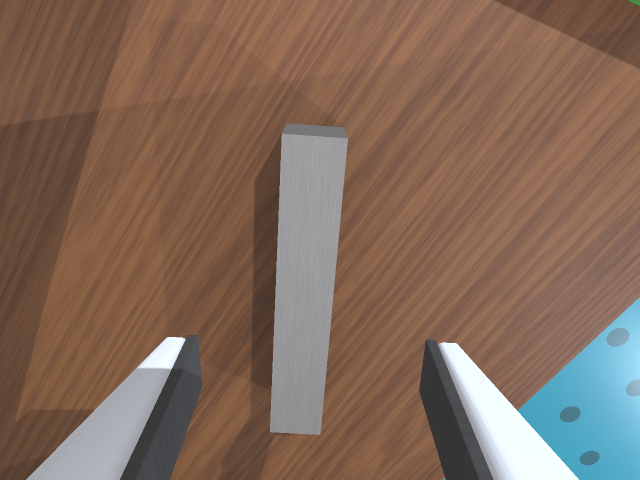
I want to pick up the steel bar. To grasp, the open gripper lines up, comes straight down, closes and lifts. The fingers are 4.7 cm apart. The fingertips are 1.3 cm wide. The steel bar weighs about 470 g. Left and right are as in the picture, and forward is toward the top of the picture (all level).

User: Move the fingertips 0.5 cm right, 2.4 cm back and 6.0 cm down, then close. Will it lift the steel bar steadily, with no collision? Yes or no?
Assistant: No

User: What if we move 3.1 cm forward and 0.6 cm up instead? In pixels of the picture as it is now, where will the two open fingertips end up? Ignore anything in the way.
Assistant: (175, 237) and (443, 243)
